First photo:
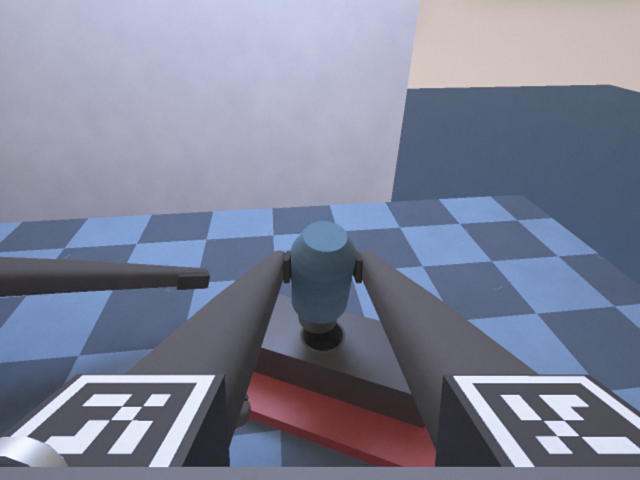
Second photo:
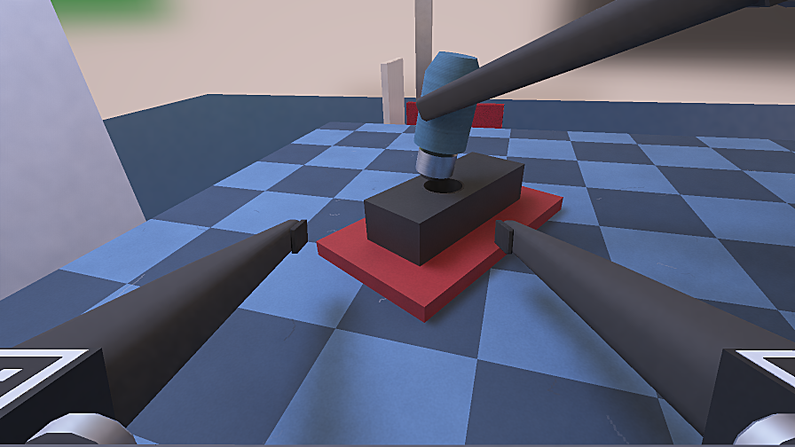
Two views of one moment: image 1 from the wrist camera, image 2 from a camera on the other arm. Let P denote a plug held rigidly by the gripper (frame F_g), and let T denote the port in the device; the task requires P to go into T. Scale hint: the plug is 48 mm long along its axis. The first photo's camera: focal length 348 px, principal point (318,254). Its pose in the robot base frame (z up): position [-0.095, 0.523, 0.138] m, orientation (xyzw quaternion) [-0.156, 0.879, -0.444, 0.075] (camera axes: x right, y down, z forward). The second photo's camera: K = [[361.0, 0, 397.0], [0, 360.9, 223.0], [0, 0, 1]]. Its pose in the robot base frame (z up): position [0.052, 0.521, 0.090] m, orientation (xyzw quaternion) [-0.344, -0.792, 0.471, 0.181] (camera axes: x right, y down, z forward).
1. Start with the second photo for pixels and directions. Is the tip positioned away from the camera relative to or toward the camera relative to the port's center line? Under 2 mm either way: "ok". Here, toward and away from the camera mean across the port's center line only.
ok
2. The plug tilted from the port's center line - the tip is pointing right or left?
left
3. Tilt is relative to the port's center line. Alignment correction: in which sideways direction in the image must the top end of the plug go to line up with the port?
Left
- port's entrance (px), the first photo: (322,334)
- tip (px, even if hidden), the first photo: (317,319)
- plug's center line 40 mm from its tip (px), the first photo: (323,252)
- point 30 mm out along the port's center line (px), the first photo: (324,279)
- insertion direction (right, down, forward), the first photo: [-0.01, 0.80, 0.59]
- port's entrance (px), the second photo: (442,185)
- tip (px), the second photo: (433,175)
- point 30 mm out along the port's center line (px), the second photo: (444,115)
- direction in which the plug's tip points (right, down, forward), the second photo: [-0.14, 0.85, 0.51]
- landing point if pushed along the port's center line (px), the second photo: (433,186)
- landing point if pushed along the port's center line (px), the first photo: (317,327)
